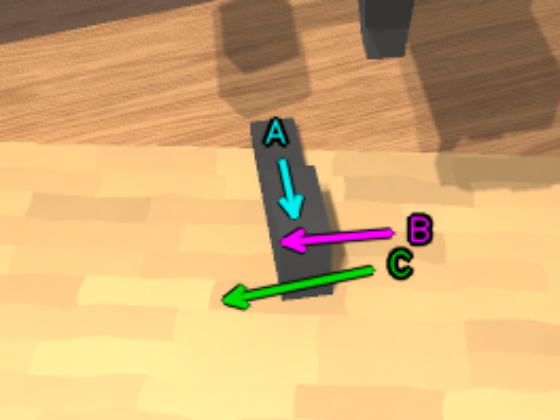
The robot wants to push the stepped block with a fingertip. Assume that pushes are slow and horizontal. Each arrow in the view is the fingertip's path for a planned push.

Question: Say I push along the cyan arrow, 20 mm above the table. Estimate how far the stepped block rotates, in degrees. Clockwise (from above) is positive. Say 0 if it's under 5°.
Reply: 0
